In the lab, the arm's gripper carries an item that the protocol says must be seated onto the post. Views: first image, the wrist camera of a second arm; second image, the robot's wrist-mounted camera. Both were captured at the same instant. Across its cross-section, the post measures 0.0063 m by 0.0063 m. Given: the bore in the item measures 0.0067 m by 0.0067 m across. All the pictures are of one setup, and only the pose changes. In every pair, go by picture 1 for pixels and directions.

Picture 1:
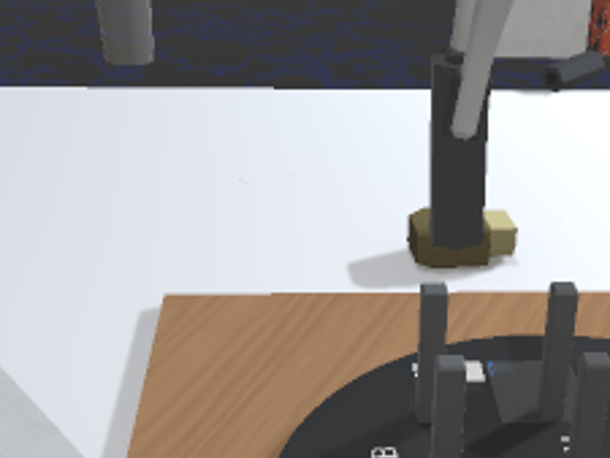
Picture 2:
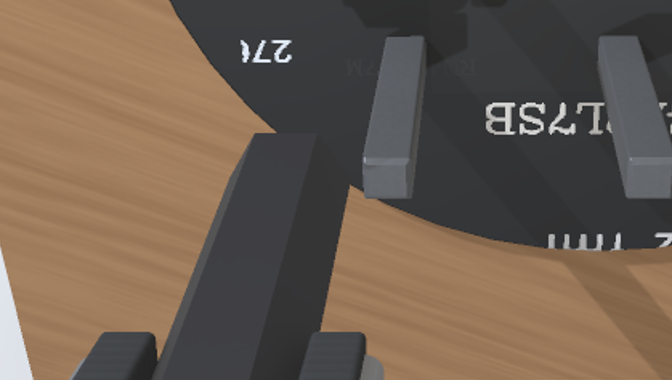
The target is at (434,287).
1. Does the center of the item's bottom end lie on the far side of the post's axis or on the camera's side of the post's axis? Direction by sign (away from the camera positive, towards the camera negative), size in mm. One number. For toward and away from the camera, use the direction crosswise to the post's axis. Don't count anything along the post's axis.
11
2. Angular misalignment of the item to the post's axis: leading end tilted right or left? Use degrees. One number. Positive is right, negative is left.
2
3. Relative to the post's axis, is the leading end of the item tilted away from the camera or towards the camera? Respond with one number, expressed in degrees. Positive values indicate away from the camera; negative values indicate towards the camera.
0

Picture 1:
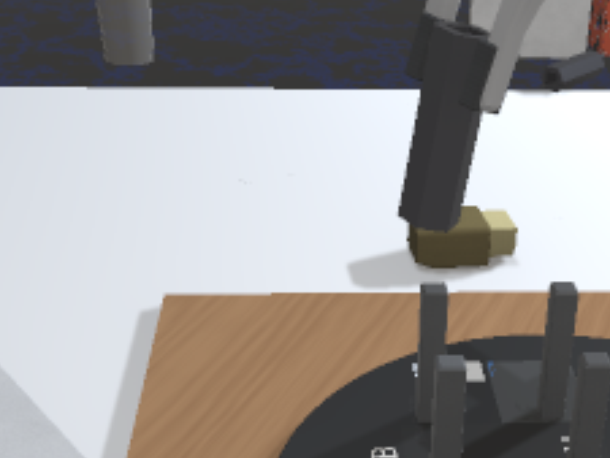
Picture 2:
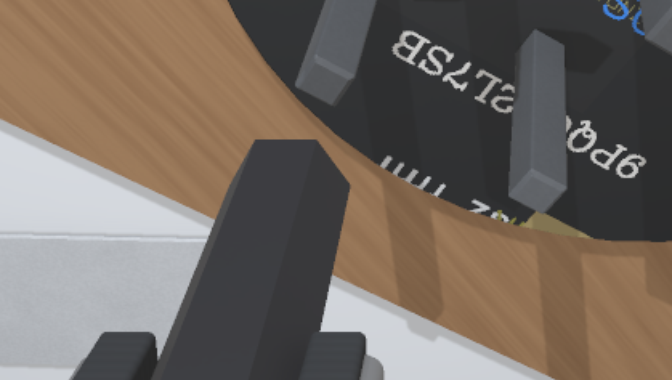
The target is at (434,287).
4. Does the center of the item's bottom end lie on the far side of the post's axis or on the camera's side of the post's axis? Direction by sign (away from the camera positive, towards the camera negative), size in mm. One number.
-1
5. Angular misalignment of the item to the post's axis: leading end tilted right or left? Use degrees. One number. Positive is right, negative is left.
-8
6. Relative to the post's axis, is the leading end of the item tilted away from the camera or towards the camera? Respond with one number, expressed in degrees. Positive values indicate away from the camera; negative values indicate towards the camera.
-2

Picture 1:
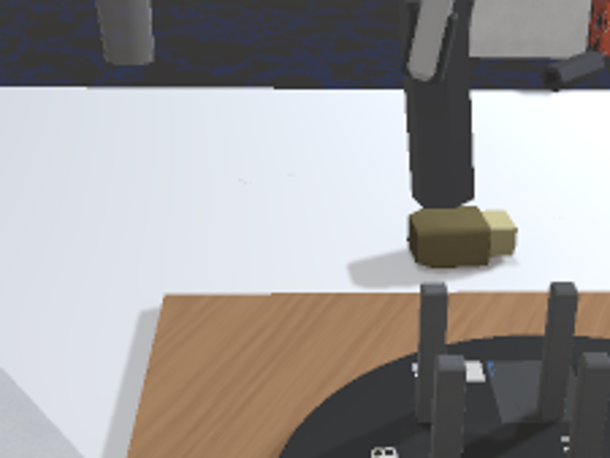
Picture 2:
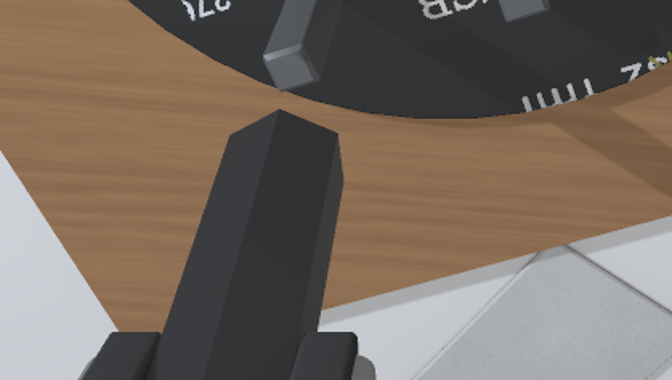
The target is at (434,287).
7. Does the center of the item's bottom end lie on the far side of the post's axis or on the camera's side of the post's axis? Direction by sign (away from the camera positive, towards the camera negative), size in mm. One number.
-4
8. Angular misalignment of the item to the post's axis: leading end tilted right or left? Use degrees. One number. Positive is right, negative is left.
6
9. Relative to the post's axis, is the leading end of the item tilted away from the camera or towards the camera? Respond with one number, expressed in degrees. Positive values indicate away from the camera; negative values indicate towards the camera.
-1

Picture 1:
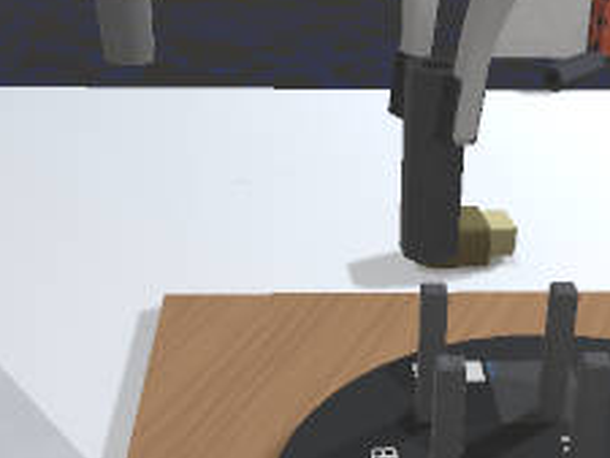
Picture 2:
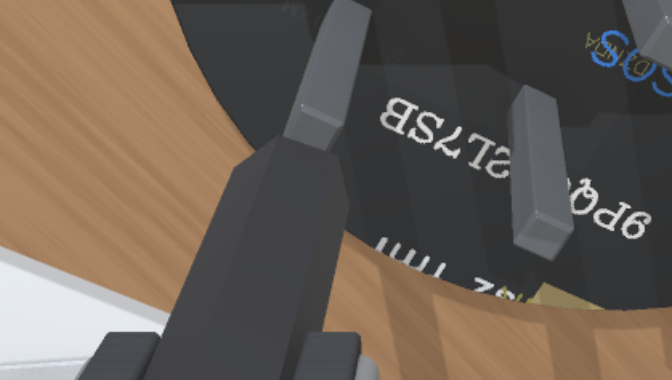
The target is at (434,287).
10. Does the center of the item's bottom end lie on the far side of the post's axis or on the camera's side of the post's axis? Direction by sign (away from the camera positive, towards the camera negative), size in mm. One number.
0
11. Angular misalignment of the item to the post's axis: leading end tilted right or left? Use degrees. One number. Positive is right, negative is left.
0
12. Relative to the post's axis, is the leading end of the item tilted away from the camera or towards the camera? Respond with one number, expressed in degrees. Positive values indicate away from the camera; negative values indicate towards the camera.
-1

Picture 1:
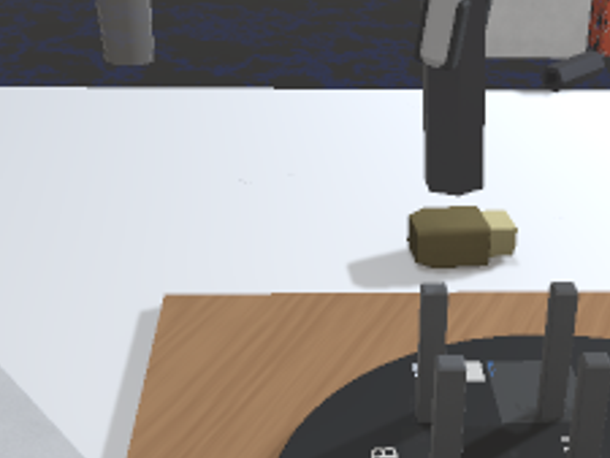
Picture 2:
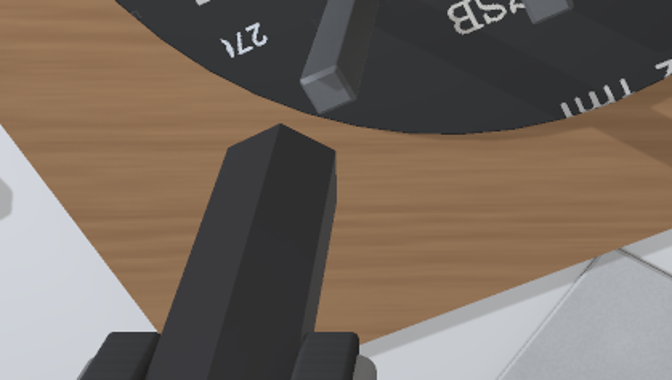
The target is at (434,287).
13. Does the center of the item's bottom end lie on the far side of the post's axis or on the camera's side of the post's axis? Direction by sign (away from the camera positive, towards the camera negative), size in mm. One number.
0
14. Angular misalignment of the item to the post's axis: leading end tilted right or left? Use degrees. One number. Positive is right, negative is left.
3
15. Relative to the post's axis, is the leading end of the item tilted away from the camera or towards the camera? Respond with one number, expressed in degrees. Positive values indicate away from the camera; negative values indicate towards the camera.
0

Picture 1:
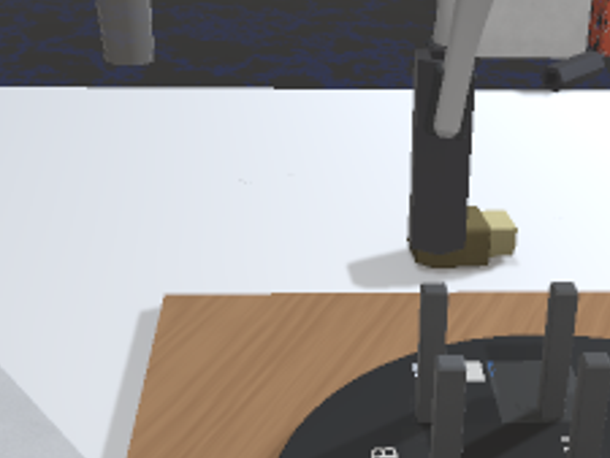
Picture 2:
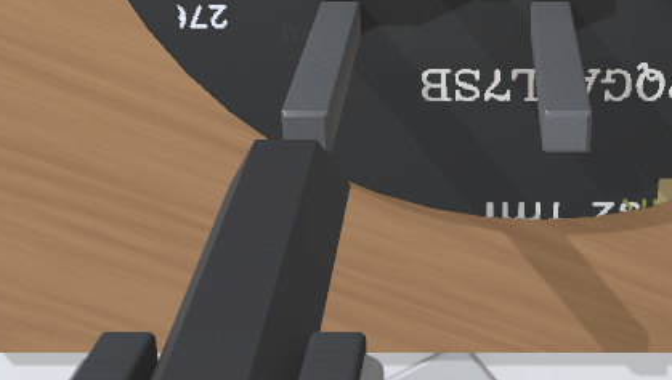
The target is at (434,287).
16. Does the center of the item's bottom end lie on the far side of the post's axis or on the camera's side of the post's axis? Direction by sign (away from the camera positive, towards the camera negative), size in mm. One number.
0
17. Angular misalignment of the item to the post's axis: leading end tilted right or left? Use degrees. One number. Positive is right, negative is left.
0
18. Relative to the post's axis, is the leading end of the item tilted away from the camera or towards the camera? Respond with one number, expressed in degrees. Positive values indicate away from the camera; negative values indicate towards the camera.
0
